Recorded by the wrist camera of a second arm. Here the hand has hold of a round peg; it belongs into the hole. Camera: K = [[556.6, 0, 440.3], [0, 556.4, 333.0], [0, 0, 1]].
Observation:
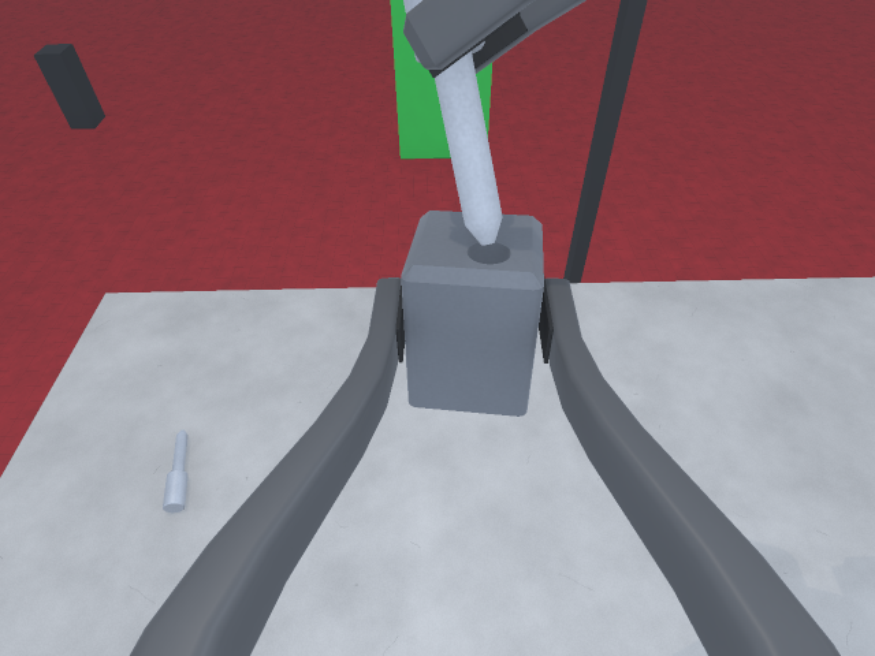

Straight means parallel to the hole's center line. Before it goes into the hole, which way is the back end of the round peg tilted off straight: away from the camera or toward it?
The back end is tilted 22.5° away from the camera.
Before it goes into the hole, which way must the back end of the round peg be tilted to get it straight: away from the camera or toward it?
The back end must be tilted 22.5° toward the camera.
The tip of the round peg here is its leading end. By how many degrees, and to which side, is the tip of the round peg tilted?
14.3° to the right
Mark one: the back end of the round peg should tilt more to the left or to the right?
right
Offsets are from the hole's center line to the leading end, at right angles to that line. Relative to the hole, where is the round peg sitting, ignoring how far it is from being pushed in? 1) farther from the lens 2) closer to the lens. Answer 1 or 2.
1
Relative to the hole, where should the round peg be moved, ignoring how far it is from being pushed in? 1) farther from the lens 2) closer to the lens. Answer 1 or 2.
2
